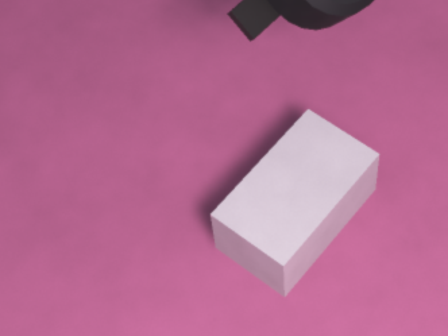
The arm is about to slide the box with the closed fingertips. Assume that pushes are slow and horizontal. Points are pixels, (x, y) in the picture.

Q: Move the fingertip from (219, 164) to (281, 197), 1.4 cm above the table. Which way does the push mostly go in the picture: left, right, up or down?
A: right

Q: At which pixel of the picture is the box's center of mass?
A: (296, 201)

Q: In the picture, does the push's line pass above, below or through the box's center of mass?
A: Through it

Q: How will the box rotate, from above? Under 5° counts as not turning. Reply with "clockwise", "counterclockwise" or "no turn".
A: no turn
